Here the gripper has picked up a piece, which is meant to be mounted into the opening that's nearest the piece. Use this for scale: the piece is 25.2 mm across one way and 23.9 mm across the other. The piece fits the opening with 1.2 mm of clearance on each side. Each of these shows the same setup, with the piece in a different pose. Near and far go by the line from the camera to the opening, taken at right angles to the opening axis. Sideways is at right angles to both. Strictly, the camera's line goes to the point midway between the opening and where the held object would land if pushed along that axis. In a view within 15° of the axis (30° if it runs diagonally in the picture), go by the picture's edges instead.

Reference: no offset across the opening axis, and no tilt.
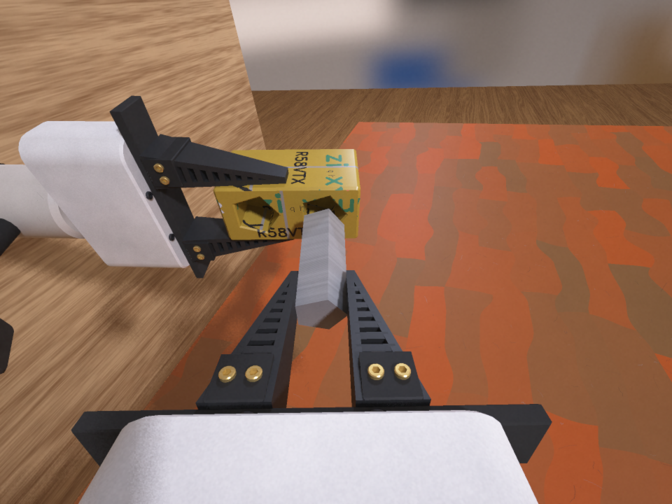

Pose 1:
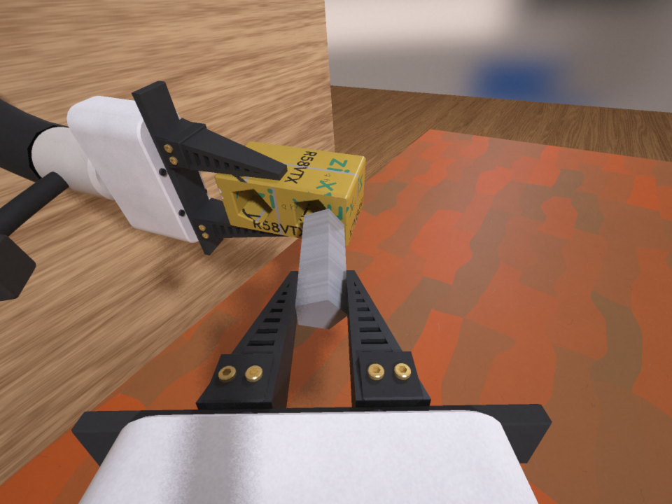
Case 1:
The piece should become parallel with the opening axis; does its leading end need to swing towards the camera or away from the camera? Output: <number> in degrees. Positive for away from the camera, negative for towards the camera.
-6
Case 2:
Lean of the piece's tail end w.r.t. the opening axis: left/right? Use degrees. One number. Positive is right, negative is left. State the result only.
+15
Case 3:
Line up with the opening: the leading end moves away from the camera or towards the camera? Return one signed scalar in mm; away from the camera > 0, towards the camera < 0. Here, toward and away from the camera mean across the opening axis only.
+3.3
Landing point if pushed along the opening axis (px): (325, 219)
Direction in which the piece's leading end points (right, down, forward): [-0.01, -0.72, 0.70]

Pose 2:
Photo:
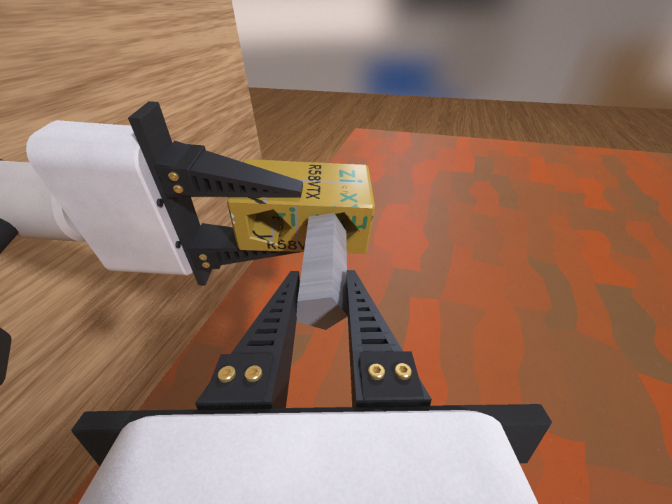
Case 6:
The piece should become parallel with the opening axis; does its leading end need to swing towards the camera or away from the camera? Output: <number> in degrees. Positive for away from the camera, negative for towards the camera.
-4
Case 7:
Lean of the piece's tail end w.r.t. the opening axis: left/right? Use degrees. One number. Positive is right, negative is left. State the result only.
-1
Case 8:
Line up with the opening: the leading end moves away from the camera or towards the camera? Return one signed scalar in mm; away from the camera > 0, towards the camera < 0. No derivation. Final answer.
+3.8
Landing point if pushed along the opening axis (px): (325, 225)
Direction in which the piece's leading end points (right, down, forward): [0.01, -0.67, 0.75]

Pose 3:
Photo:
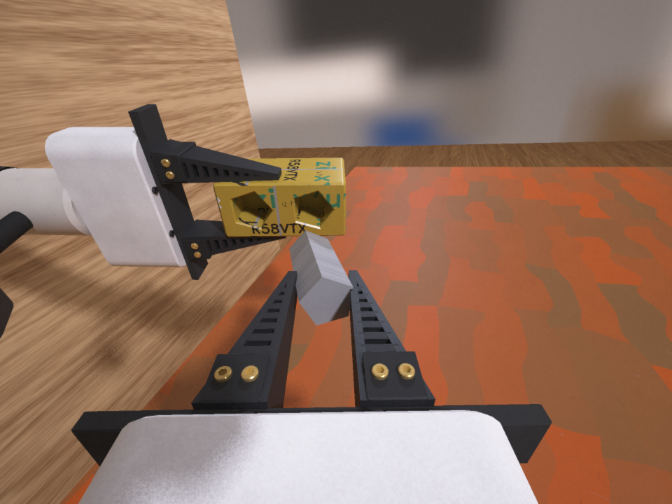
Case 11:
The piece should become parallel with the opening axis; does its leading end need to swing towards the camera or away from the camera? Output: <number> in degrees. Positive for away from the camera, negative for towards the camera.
-15
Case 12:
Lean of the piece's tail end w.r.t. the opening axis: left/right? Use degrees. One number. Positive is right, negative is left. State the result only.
+9
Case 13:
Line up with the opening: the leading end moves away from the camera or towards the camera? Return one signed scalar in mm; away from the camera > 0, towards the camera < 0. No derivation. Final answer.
-12.5
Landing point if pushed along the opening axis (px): (312, 226)
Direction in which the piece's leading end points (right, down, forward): [-0.21, -0.38, 0.90]

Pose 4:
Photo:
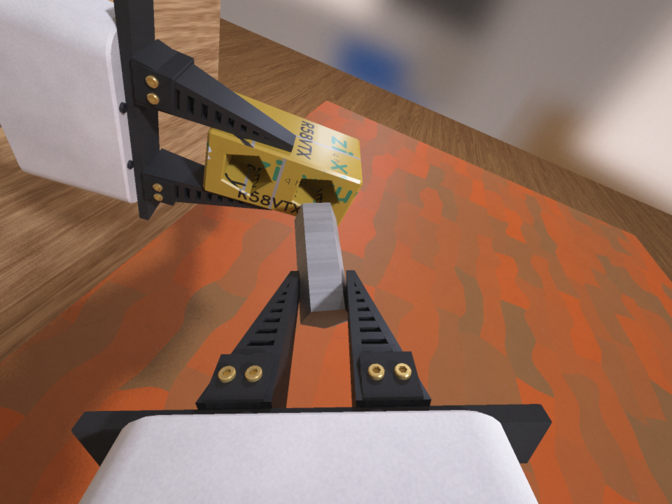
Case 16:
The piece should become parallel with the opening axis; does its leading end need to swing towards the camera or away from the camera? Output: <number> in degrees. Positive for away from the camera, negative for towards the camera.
+7
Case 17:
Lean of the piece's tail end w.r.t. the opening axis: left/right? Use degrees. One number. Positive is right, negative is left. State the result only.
+8
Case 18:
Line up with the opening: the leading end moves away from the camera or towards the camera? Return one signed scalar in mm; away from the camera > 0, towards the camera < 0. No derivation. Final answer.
-3.0
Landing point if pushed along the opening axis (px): (316, 200)
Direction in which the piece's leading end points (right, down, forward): [-0.12, -0.83, 0.54]
